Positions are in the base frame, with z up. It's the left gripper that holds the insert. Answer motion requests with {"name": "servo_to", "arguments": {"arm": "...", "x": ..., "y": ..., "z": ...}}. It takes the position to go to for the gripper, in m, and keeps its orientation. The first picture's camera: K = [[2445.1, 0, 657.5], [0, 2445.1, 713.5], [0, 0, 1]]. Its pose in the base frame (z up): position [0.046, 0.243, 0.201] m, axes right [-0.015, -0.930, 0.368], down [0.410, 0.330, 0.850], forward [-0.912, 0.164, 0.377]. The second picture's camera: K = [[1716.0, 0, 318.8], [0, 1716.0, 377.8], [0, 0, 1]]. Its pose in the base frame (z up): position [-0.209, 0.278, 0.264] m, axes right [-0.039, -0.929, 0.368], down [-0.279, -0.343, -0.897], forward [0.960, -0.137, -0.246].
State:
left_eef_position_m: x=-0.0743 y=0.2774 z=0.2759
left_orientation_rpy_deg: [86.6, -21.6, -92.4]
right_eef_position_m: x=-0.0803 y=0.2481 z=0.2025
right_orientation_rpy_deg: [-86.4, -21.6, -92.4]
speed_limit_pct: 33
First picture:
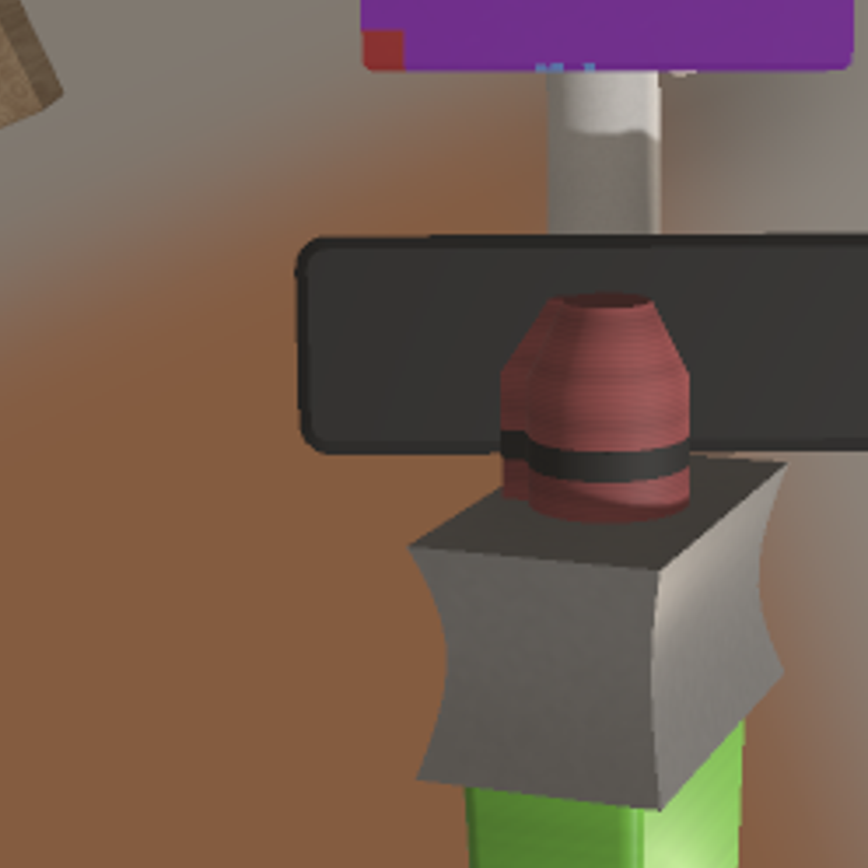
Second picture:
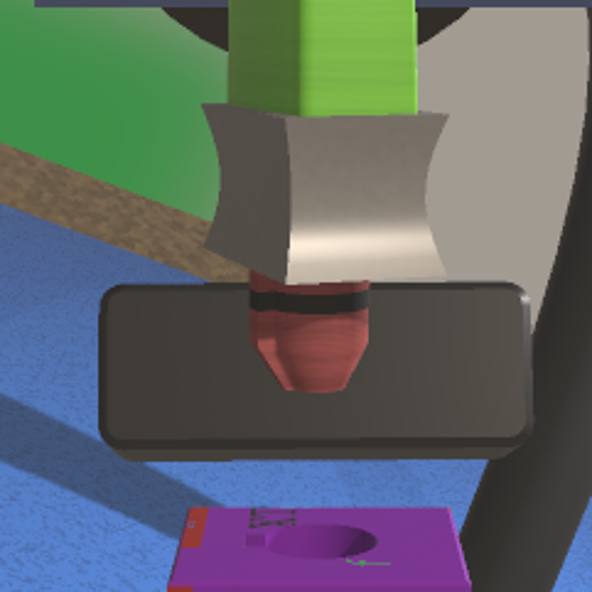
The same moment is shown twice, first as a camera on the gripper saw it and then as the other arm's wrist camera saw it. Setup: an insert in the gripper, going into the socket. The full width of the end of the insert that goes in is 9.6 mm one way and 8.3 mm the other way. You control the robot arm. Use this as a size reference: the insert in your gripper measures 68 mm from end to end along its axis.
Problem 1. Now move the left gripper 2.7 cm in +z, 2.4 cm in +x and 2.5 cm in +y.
{"name": "servo_to", "arguments": {"arm": "left", "x": -0.0503, "y": 0.3024, "z": 0.3029}}
